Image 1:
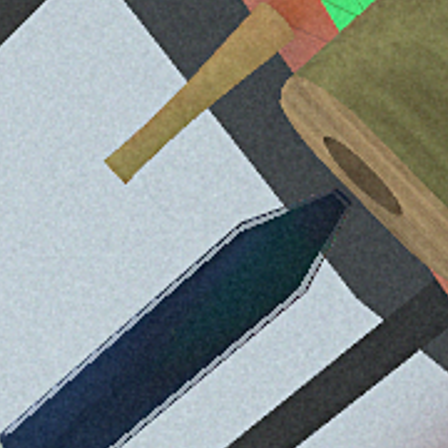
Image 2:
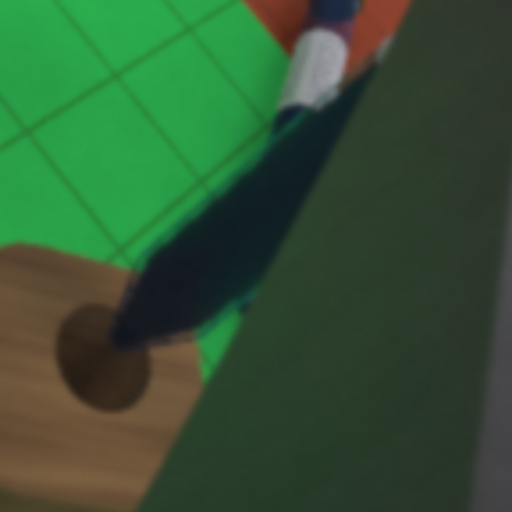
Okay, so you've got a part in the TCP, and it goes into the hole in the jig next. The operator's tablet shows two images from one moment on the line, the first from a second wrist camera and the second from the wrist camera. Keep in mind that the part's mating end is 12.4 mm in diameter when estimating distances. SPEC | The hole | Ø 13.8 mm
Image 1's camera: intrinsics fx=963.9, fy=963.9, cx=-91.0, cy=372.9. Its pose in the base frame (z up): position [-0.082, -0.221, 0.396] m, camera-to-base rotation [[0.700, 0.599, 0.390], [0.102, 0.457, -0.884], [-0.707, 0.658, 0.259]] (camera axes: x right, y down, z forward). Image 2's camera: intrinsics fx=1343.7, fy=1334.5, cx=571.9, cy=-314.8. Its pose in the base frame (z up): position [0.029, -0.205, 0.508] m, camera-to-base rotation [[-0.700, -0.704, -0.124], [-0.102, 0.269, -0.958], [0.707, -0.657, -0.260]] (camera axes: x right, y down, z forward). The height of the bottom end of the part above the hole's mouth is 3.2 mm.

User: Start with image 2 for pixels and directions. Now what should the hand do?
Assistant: It's lined up and straight, so push it straight in.
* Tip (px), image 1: (343, 196)
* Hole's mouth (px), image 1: (362, 175)
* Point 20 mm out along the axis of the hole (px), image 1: (236, 283)
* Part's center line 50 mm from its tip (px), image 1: (51, 446)
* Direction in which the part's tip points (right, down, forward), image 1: [0.71, -0.66, -0.26]
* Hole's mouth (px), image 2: (104, 357)
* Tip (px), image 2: (117, 340)
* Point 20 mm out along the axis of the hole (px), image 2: (208, 268)
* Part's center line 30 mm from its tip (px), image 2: (277, 205)
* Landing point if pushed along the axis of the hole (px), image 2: (101, 354)
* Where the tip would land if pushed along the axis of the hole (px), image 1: (364, 178)
